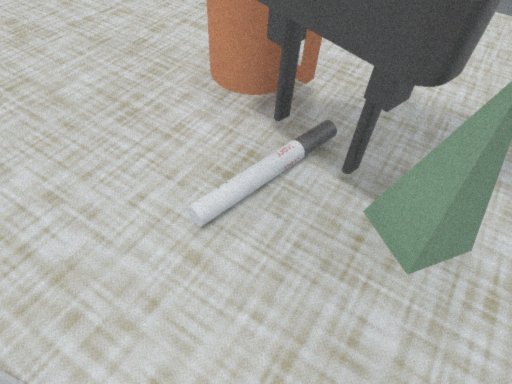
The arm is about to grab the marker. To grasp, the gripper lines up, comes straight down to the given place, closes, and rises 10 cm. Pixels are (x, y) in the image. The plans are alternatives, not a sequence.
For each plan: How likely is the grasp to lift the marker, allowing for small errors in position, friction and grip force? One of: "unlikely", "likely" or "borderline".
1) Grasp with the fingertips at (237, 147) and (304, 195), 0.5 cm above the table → likely
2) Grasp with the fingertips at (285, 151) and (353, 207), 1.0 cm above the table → unlikely
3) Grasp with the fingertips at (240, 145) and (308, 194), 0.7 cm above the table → likely
